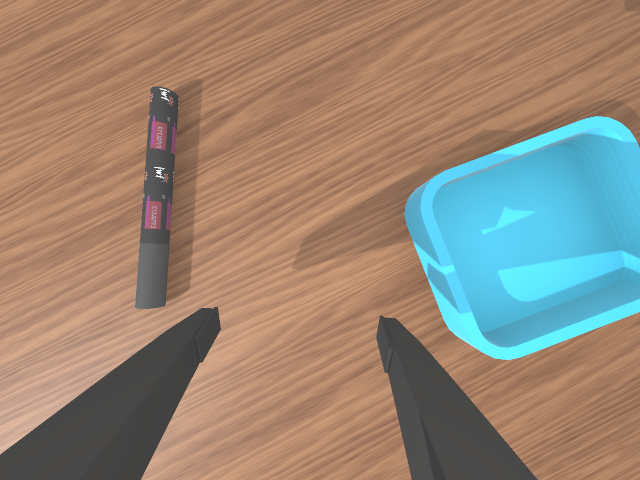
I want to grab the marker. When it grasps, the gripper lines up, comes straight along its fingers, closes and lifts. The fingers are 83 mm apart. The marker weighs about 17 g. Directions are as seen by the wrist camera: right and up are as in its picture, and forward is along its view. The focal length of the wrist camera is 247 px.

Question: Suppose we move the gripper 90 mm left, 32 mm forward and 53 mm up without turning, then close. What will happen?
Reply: It's held firmly, and lifts cleanly.
